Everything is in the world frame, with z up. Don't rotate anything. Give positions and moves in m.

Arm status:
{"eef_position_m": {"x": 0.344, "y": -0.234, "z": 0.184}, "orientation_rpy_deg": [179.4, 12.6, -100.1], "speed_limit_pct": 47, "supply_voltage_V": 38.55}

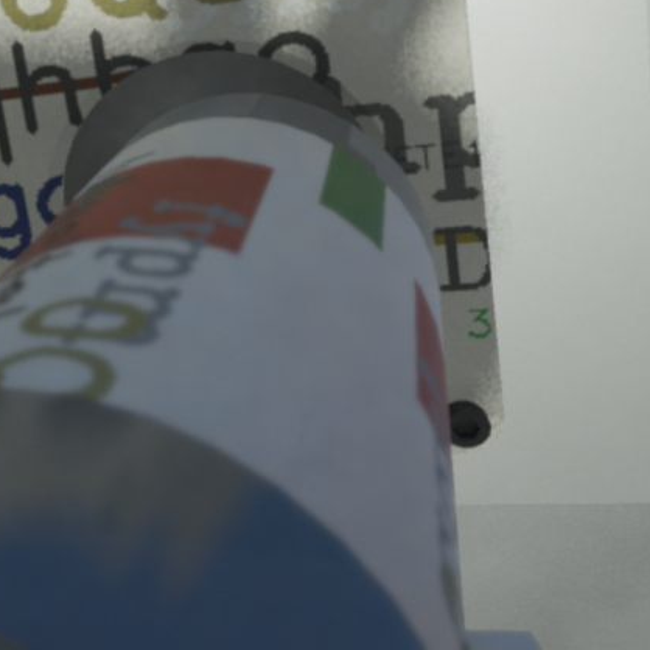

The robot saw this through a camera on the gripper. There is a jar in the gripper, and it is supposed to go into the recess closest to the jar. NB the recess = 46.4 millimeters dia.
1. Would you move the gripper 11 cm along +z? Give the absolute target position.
{"x": 0.344, "y": -0.234, "z": 0.294}
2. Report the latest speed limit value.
47%
